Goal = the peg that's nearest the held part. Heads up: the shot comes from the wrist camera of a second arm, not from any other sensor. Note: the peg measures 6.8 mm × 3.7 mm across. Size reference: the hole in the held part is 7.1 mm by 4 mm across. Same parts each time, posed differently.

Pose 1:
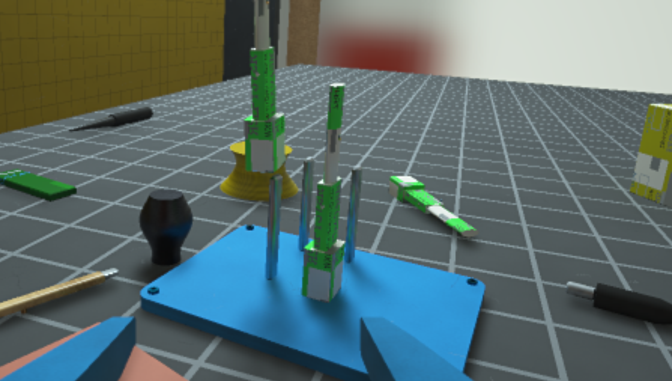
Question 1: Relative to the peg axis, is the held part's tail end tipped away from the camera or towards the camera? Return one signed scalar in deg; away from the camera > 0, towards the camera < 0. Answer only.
-2

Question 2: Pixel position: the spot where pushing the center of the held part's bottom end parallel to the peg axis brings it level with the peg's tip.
(265, 173)

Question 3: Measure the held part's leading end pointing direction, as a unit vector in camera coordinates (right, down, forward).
[0.02, 0.96, 0.29]

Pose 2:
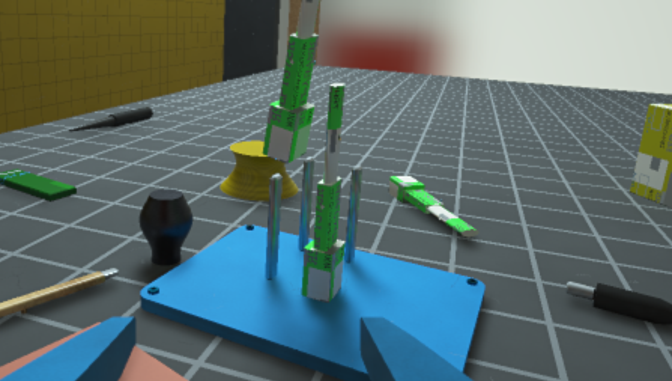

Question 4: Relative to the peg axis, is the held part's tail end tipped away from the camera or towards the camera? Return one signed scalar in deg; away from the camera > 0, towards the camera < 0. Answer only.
-9

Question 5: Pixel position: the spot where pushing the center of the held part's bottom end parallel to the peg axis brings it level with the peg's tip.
(283, 177)

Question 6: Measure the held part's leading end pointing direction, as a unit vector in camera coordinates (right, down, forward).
[-0.15, 0.90, 0.40]

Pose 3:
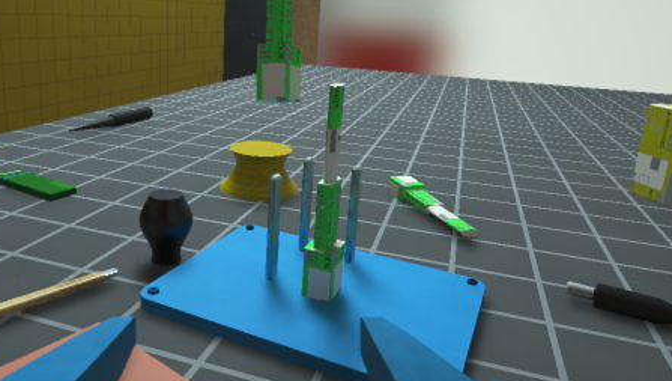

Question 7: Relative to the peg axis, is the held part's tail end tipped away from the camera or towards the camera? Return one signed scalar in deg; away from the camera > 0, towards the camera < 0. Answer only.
13

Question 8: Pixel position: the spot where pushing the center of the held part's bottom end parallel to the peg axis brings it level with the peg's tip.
(274, 180)

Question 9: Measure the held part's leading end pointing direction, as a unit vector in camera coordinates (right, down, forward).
[-0.02, 1.00, 0.03]

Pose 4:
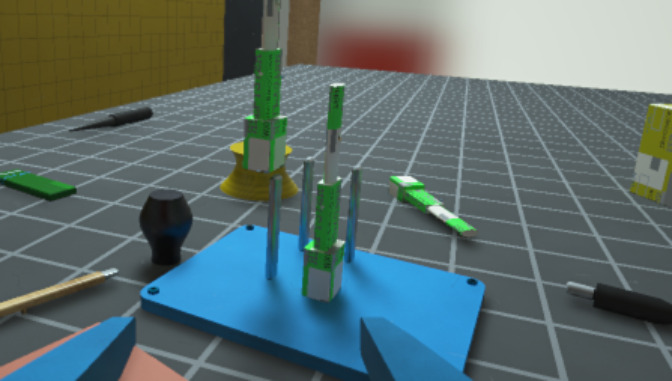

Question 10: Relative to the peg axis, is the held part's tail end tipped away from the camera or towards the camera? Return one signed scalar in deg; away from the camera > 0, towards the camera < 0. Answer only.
0

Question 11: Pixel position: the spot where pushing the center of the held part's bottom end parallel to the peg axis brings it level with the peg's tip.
(263, 173)

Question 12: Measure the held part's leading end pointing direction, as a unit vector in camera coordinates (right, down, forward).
[-0.05, 0.97, 0.25]

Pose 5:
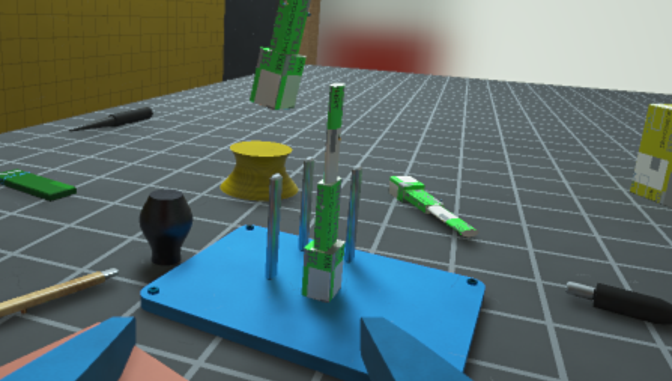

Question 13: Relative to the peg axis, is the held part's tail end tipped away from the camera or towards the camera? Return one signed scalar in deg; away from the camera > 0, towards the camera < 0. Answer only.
-2

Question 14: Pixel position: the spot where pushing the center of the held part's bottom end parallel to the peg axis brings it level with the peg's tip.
(268, 176)

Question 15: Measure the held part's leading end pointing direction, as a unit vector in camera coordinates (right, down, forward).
[-0.22, 0.94, 0.27]
